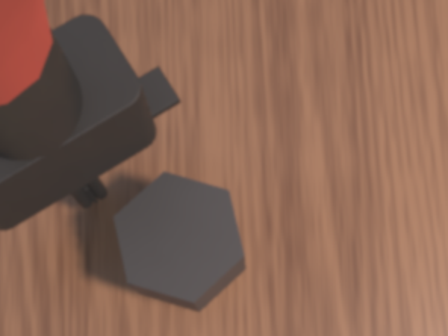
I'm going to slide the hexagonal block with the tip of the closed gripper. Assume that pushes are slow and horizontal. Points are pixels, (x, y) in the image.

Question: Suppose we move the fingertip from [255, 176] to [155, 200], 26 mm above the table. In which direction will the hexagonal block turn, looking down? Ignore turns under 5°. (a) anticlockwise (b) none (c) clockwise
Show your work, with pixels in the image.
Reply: In the image, it goes mostly left.
The center of mass is at [182, 244].
The push's line passes above the center of mass.
Pushing left, above the center of mass, turns it counterclockwise.
Answer: a
